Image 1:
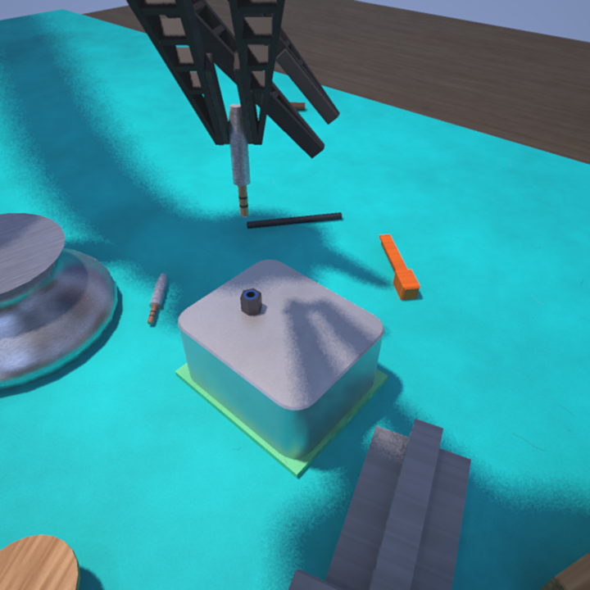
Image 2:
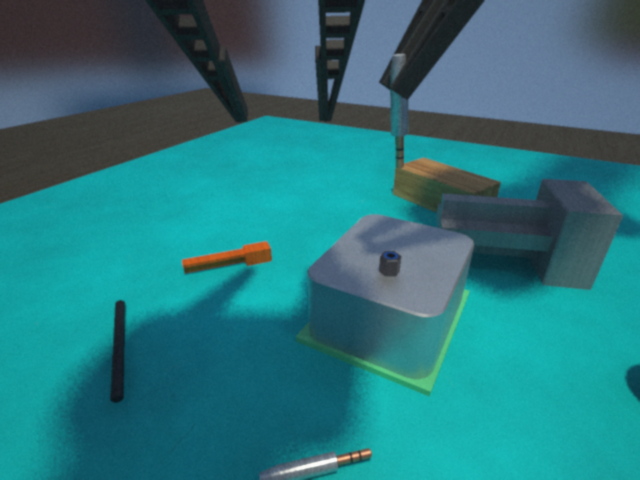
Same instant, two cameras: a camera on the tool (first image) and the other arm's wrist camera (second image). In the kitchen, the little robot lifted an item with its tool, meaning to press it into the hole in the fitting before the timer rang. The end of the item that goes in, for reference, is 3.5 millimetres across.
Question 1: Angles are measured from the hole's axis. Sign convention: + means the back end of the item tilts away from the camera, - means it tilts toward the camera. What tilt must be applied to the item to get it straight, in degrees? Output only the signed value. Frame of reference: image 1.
-7
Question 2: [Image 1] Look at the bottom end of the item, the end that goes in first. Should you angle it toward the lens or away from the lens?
away
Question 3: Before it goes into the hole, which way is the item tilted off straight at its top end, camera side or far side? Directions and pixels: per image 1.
Far side
